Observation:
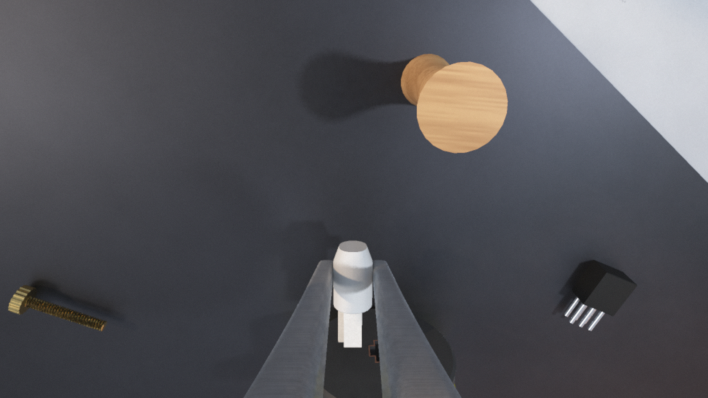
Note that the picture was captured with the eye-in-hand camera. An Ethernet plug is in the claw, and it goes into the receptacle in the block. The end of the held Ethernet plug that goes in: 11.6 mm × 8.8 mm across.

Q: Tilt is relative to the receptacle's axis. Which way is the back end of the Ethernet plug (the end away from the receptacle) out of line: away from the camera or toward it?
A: Away from the camera
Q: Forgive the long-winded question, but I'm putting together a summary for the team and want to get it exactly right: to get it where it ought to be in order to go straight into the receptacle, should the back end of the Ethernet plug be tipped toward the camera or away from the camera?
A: Toward
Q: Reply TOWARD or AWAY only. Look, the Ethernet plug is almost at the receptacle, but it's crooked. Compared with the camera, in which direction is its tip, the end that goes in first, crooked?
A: TOWARD
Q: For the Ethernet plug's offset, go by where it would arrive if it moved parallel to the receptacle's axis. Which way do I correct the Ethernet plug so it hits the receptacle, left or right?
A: right
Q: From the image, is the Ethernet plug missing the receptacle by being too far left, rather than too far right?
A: Yes
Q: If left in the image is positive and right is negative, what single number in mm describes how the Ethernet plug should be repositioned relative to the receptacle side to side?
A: -12.5 mm
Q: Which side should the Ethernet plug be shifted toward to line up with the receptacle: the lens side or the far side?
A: the far side
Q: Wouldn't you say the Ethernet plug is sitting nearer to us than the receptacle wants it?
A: Yes
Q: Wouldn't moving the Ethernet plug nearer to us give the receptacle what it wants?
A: No
